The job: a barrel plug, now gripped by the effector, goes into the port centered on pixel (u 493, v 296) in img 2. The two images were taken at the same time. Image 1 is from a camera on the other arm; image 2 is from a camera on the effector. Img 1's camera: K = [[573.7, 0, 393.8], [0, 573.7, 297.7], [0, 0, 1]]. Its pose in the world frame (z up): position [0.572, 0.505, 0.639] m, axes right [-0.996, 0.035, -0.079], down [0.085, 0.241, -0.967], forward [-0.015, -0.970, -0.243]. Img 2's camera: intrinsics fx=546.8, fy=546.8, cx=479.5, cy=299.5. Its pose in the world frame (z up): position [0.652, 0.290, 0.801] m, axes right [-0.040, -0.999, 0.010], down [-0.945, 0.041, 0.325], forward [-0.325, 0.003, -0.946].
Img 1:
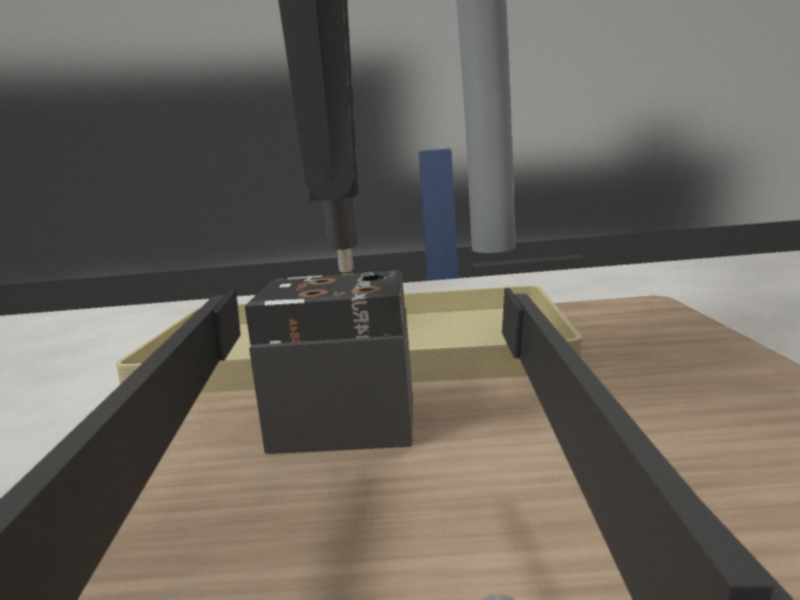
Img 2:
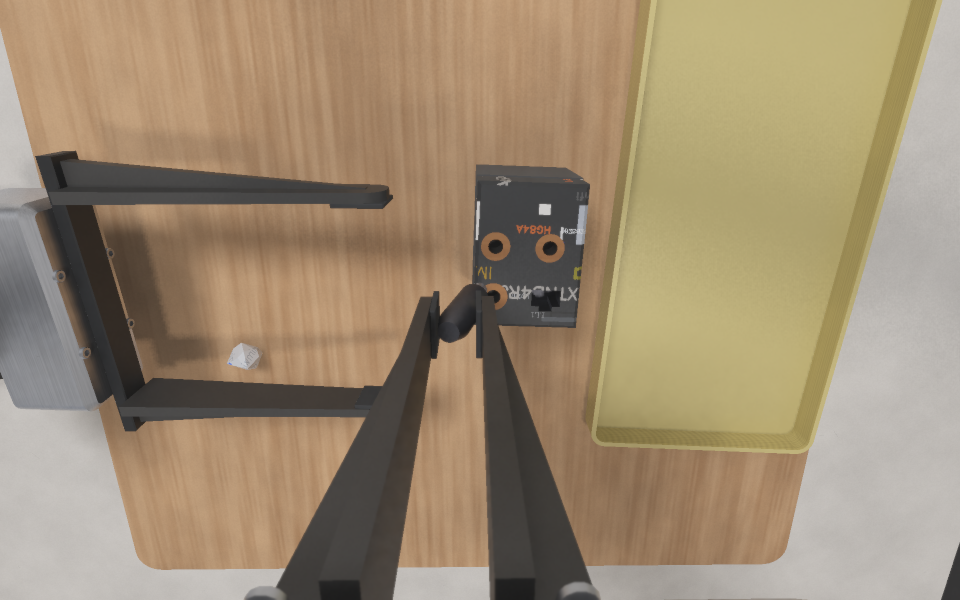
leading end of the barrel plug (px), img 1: (346, 270)
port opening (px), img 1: (366, 289)
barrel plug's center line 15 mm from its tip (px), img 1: (342, 234)
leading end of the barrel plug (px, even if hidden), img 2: (480, 288)
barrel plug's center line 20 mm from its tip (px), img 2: (467, 306)
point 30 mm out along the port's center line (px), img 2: (496, 323)
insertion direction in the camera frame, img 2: [-0.01, -0.32, 0.95]
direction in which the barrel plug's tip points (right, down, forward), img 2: [0.23, -0.33, 0.92]
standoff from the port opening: 9.1 mm
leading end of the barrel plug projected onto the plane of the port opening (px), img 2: (480, 281)
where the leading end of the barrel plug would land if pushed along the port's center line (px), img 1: (348, 294)
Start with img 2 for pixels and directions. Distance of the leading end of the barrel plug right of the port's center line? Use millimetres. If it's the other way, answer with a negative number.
-4.8
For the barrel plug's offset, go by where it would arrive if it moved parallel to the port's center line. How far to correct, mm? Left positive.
-4.8 mm
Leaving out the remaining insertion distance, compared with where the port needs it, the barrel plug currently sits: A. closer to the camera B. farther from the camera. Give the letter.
A
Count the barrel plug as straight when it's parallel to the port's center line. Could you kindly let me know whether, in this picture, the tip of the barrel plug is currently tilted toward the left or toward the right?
The tip is tilted toward the right.
